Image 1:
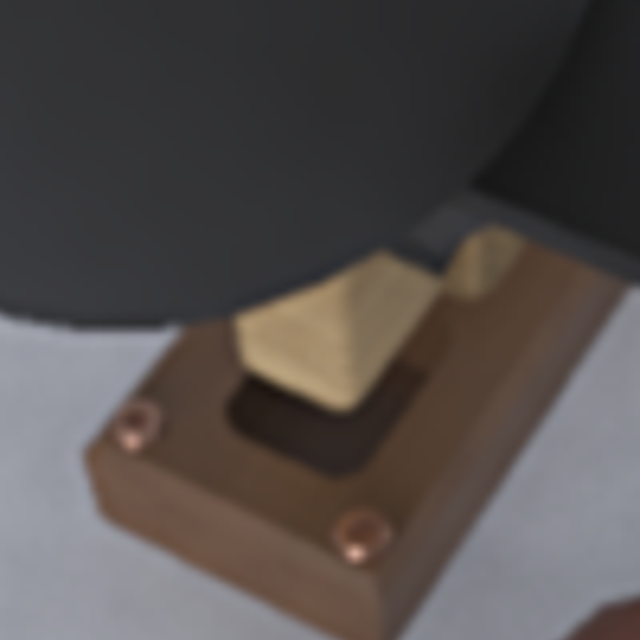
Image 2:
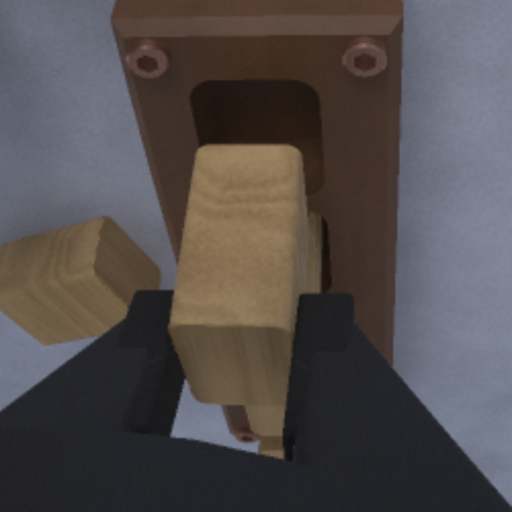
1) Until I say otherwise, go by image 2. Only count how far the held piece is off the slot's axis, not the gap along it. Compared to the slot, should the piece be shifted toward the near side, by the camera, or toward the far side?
Toward the near side, 1.6 mm.
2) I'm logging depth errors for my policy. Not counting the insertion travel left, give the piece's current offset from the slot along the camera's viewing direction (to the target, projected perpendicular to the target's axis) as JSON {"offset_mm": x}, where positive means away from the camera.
{"offset_mm": 1.6}
